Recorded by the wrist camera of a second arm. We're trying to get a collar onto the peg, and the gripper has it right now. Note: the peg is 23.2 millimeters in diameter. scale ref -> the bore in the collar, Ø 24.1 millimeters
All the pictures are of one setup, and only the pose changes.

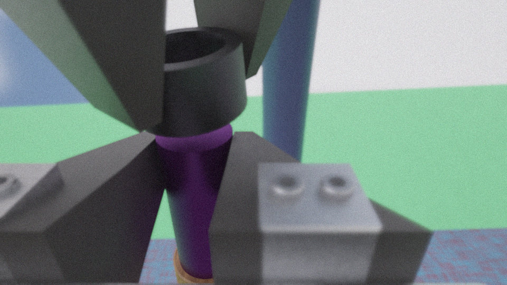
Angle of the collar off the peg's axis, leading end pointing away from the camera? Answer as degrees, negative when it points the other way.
4.0
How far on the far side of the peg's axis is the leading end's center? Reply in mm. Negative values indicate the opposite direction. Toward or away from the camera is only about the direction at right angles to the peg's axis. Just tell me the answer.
0
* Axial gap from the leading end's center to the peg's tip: 9 mm

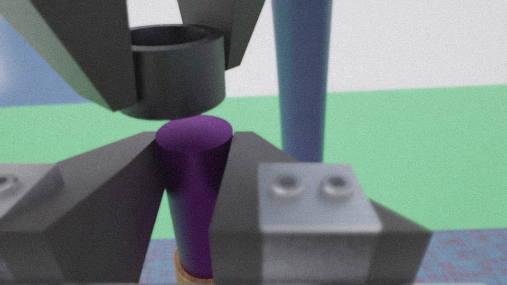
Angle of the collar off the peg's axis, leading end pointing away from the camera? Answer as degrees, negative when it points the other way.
0.0
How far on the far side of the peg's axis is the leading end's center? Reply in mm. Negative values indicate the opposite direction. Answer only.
5
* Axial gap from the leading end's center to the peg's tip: 10 mm

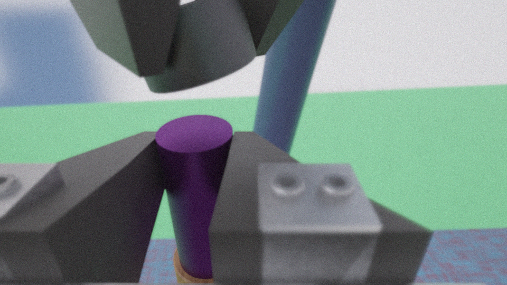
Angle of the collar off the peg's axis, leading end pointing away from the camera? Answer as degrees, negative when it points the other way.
-5.9
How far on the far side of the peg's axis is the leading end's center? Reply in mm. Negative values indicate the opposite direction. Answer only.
4
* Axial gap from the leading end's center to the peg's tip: 17 mm

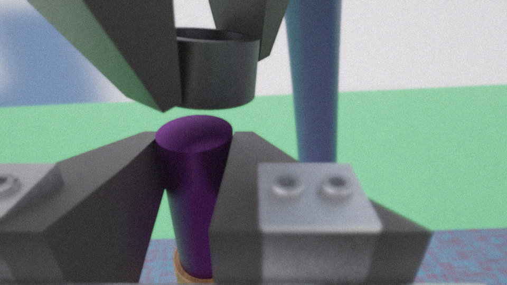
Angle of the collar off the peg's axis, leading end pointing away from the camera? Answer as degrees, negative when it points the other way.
-4.4
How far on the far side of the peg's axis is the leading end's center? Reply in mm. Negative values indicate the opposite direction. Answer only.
8
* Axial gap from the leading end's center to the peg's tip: 9 mm

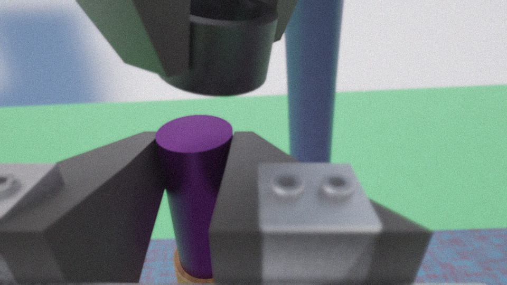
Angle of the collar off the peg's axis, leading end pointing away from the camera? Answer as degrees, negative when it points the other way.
8.0
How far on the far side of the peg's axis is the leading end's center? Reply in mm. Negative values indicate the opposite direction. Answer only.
4
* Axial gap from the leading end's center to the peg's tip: 18 mm

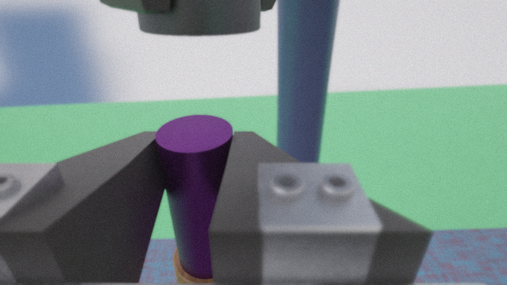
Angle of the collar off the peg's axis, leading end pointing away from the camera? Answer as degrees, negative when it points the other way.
-4.7
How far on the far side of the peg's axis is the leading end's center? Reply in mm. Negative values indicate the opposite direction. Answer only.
5
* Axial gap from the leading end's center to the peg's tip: 29 mm

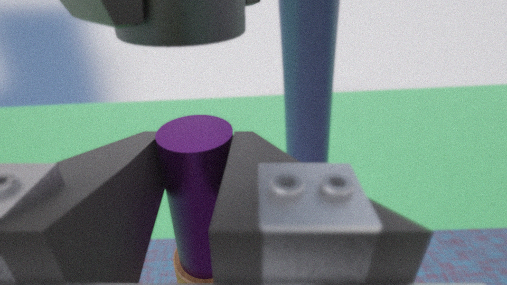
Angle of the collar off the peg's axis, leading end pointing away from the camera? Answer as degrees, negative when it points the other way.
0.0
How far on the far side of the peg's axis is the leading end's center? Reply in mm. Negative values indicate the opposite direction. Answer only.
0
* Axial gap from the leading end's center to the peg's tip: 29 mm

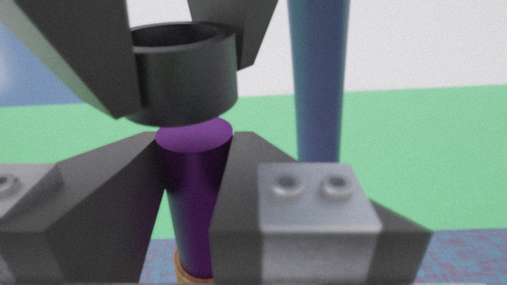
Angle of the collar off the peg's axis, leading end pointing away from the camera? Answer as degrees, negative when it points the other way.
0.6
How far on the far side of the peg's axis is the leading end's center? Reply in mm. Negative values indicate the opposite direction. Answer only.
-2
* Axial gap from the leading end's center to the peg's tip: 12 mm
